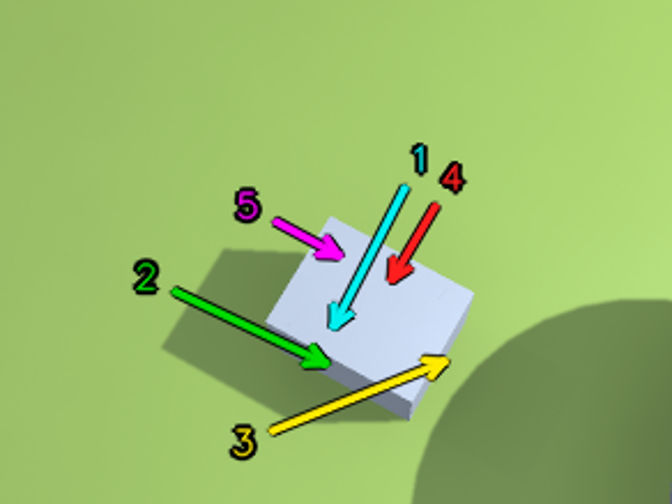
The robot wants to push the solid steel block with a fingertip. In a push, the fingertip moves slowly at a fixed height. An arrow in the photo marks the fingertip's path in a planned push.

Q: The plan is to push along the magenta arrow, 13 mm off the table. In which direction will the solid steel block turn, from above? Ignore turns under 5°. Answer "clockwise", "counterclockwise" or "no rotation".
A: clockwise
